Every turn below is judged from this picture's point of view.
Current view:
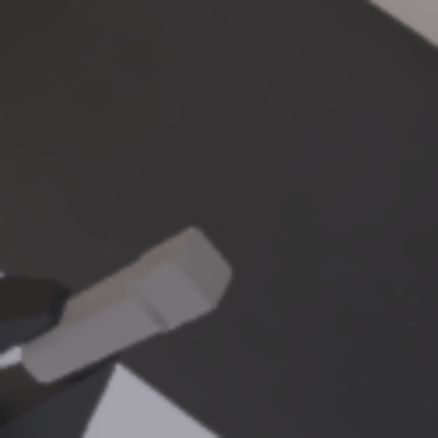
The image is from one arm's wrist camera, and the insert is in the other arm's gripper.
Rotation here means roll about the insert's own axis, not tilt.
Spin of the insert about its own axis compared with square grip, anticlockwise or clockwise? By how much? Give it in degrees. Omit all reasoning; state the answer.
13° clockwise
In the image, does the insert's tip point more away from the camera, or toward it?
toward
